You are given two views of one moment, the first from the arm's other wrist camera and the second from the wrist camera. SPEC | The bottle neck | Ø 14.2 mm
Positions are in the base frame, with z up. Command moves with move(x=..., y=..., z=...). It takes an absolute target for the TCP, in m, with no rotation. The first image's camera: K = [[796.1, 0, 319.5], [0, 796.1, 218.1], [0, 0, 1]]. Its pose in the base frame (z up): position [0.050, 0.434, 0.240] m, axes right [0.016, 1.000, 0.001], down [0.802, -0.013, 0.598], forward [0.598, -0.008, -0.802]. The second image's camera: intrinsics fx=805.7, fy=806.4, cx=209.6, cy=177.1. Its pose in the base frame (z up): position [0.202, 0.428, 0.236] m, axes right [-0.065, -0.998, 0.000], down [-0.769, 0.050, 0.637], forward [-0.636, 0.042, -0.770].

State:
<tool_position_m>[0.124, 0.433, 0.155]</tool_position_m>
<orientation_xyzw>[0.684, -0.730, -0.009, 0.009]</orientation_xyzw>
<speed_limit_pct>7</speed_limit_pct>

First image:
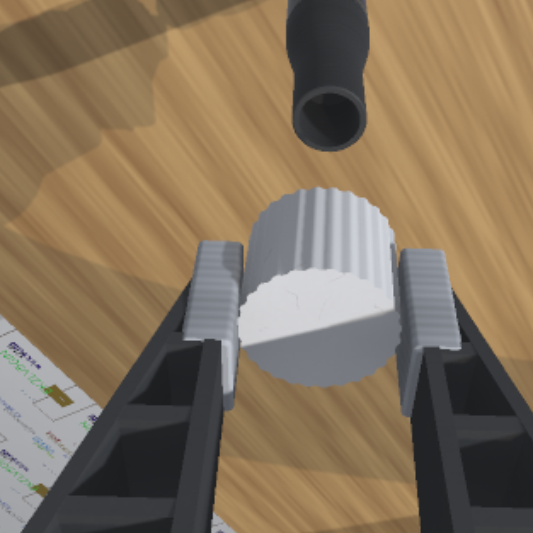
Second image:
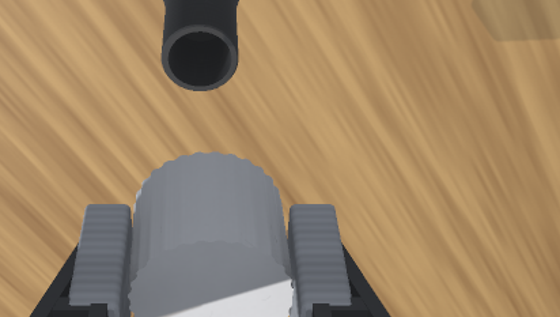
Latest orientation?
[0.684, -0.730, -0.009, 0.009]
